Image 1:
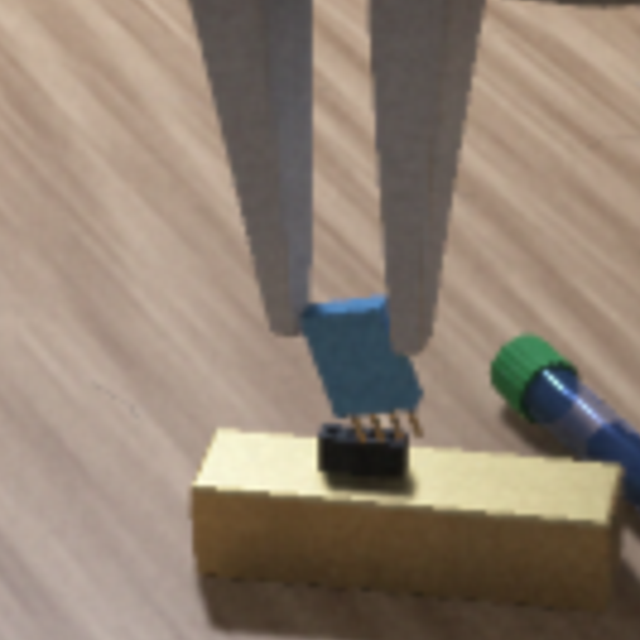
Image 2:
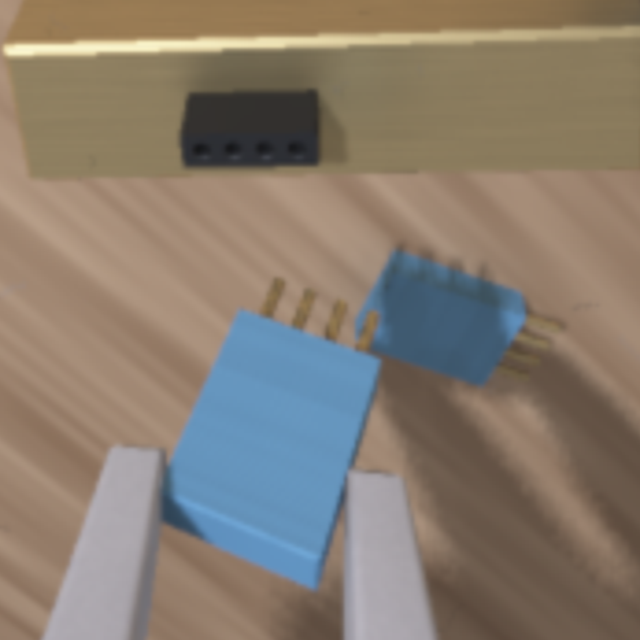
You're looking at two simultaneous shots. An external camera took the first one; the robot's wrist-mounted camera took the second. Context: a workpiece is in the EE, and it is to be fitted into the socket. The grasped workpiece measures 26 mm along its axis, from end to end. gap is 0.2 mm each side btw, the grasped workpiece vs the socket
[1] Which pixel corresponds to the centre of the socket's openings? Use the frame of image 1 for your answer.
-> (362, 433)

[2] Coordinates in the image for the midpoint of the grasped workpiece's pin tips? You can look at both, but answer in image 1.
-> (391, 438)

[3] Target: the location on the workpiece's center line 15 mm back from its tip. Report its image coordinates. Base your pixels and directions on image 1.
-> (363, 364)

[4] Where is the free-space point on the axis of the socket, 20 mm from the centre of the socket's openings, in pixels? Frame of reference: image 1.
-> (359, 335)

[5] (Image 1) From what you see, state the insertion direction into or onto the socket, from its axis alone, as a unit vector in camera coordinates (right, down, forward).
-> [0.01, 0.81, 0.59]

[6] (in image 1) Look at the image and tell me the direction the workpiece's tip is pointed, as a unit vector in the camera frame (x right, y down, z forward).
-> [0.30, 0.79, 0.53]

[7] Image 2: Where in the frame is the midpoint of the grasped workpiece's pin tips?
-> (326, 298)

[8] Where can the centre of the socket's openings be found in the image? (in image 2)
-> (249, 150)

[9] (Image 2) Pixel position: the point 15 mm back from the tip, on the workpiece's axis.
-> (279, 422)

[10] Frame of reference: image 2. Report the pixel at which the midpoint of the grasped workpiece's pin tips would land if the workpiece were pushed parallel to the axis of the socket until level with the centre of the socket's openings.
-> (326, 240)

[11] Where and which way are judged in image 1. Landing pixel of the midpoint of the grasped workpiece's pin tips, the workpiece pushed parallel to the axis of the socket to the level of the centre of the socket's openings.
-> (392, 478)

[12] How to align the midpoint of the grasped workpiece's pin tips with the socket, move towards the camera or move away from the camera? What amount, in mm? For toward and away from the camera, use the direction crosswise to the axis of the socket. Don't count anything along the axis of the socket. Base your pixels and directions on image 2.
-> 11.9 mm towards

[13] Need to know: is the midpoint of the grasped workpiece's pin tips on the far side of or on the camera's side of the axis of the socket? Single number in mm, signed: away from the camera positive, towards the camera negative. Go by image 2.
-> 11.9

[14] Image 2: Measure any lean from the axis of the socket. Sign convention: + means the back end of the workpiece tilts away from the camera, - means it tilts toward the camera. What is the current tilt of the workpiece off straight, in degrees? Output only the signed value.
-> +3

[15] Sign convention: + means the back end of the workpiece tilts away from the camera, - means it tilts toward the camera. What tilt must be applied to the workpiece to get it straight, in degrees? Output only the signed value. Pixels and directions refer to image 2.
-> -3

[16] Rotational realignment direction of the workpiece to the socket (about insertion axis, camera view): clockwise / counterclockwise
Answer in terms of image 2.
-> counterclockwise

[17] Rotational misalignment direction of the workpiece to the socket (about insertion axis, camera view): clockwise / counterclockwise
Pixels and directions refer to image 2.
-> clockwise
